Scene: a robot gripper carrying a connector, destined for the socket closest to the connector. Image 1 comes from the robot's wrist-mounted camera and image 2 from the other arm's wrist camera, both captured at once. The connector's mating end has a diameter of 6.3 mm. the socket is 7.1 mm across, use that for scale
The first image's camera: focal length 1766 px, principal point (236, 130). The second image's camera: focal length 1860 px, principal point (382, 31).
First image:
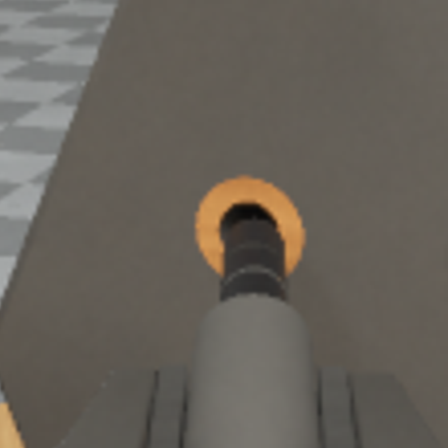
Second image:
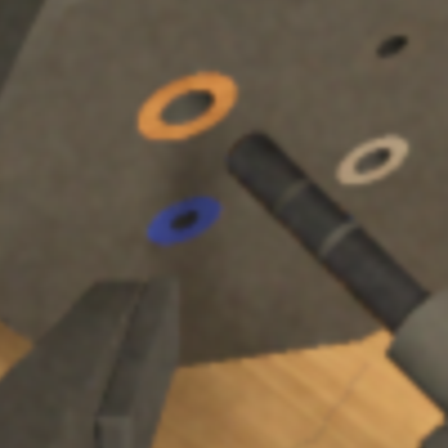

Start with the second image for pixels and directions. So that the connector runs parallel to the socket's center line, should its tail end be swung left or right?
left

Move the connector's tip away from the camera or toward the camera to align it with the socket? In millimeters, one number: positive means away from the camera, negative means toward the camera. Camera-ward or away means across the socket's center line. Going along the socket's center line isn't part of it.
0.5

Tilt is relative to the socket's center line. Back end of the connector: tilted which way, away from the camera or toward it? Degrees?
Away from the camera, 5°

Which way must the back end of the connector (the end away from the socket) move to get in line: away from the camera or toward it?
Toward it
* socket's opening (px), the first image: (249, 232)
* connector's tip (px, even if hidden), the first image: (254, 245)
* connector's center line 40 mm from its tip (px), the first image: (252, 396)
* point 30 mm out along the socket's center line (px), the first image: (139, 323)
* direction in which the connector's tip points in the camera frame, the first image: [0.01, -0.24, 0.97]
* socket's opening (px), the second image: (187, 107)
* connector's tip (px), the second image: (241, 147)
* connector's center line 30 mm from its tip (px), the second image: (420, 324)
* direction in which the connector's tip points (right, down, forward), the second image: [-0.68, -0.62, 0.39]
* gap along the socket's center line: 8.4 mm
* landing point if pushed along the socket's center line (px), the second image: (215, 91)
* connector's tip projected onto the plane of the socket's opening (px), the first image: (280, 223)

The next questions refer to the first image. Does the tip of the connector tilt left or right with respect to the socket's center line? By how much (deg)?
left, 19°

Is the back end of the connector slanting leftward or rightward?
It slants rightward.
